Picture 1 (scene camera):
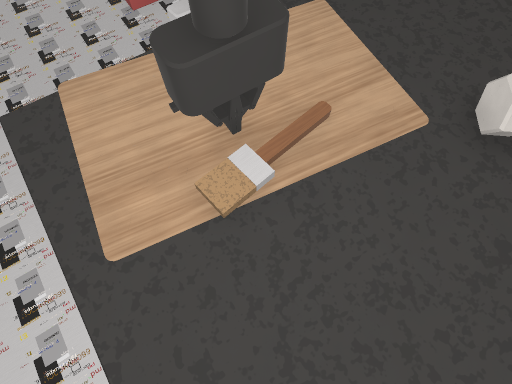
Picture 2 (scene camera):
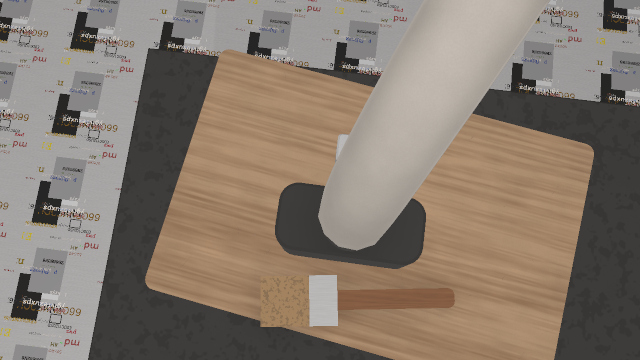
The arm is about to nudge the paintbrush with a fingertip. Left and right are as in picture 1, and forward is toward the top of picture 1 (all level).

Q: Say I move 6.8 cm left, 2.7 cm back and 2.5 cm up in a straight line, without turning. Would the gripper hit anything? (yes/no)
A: no
